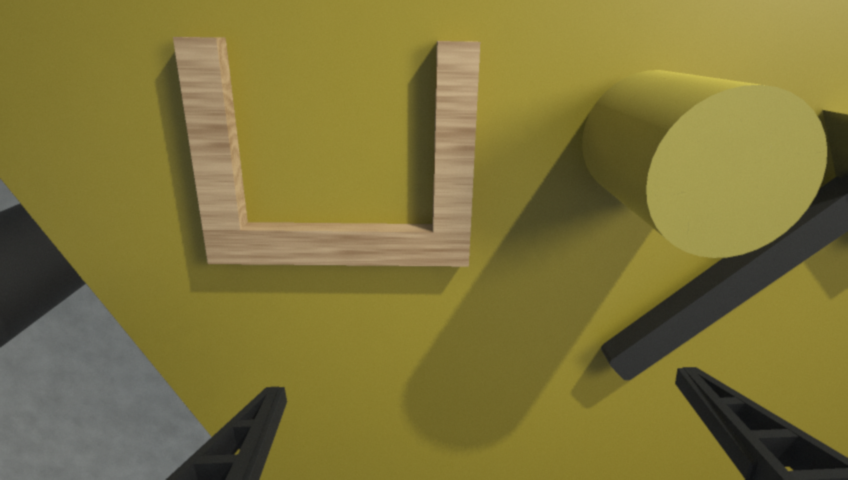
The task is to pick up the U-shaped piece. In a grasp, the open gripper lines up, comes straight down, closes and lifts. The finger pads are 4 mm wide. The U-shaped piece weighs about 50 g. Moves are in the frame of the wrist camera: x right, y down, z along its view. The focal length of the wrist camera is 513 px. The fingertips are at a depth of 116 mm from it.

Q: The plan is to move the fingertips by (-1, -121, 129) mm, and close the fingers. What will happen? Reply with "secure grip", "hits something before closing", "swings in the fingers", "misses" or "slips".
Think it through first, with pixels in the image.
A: Open fingertips: (357, 59) and (540, 49)
Their height above the table: 8 mm
Way in: clear.
The fingers overlap it by 5 mm from their tips.
Width at the pads: 19 mm
Once gripped, the pads press on it head-on.
Weight: about 50 g
Center of mass: (336, 186), 91 mm horizontally from the middle of where it's gripped
The pads can hold that.
Answer: secure grip

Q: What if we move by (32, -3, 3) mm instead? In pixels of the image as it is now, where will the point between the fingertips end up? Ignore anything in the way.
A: (616, 368)

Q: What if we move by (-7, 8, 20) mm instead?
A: (443, 394)
